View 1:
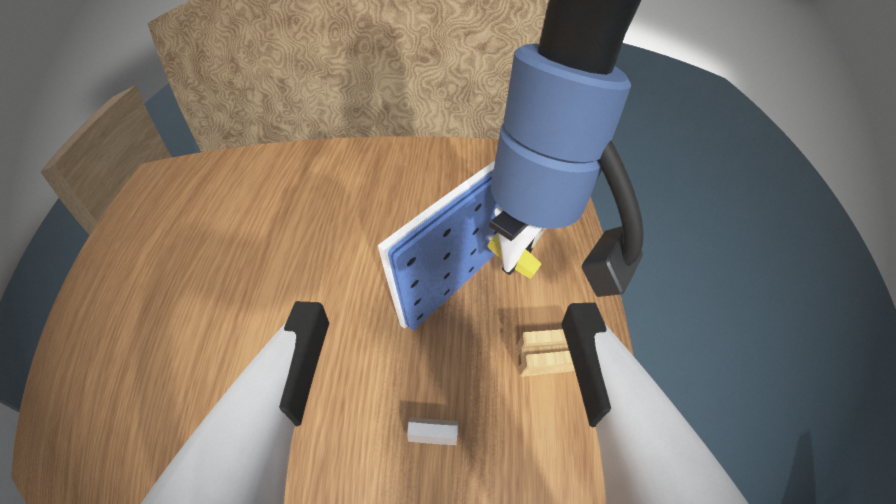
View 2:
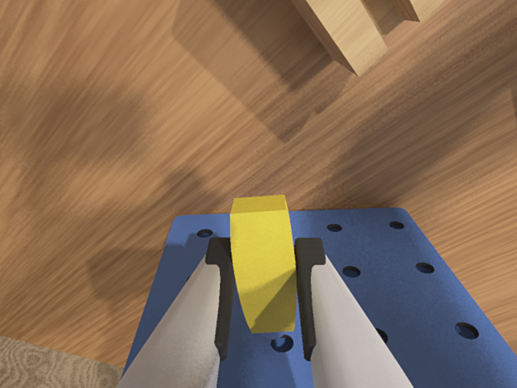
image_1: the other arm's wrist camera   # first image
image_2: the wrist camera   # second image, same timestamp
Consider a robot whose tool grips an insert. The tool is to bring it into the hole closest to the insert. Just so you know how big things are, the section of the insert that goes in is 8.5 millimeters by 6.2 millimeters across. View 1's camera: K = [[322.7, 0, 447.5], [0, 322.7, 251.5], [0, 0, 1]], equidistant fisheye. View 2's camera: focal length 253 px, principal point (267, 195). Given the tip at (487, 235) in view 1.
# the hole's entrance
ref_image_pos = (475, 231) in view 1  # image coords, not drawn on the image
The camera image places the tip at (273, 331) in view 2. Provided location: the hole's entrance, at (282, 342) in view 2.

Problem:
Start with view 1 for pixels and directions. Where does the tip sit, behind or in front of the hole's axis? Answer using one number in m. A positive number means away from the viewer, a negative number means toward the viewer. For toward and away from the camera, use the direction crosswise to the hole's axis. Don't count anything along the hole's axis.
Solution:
0.002
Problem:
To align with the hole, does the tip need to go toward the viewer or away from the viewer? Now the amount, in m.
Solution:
0.002 m toward
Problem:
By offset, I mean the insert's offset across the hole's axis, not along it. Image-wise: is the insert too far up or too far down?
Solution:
Too far up
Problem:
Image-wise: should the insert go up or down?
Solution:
Down
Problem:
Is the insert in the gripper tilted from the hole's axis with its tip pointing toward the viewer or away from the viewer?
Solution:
Toward
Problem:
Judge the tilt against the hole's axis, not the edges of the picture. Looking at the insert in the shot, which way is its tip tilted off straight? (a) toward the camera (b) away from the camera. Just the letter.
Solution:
a
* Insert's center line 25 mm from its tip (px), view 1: (510, 251)
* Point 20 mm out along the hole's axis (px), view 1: (492, 243)
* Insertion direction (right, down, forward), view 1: [-0.73, -0.55, 0.41]
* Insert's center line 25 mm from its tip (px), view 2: (267, 282)
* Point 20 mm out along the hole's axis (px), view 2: (284, 317)
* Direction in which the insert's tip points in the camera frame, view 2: [0.09, 0.88, 0.47]
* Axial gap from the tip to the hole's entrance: 0.011 m
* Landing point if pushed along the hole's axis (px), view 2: (273, 344)
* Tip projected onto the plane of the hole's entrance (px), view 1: (478, 229)
